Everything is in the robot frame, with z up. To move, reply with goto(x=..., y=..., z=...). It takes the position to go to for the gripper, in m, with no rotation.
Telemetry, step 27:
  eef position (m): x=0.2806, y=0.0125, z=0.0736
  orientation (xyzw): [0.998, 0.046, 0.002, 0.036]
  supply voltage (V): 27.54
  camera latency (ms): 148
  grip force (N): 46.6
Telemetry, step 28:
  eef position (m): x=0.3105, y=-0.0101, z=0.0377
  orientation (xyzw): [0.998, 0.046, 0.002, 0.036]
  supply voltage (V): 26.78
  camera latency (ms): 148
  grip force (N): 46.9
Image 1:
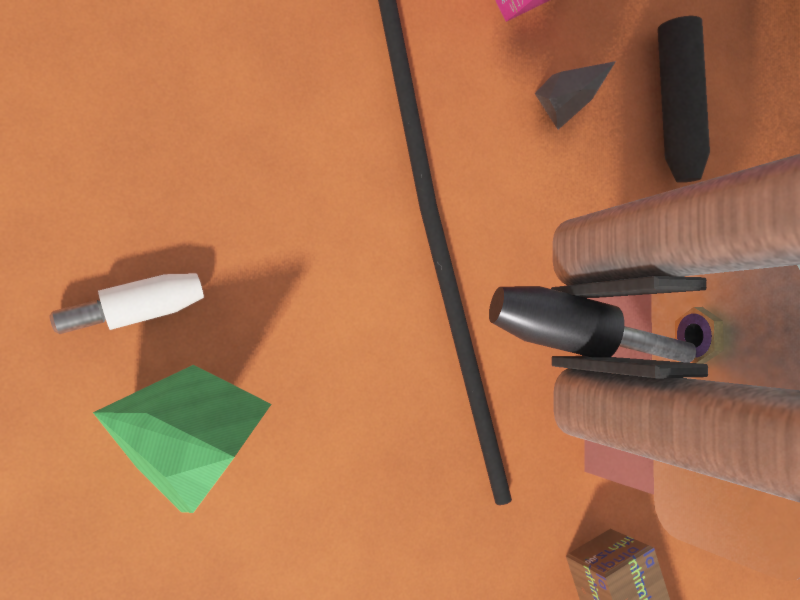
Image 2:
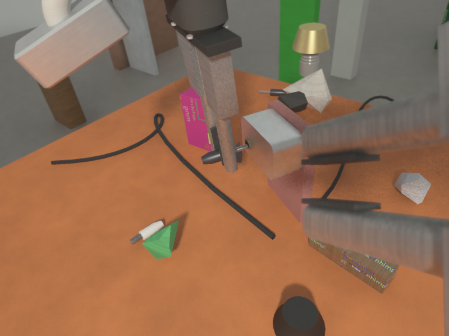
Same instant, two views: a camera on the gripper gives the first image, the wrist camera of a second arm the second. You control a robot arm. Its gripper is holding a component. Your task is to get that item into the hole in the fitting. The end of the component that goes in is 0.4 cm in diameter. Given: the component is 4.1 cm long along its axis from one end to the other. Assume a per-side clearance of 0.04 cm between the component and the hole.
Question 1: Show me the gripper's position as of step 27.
x=0.2806, y=0.0125, z=0.0736
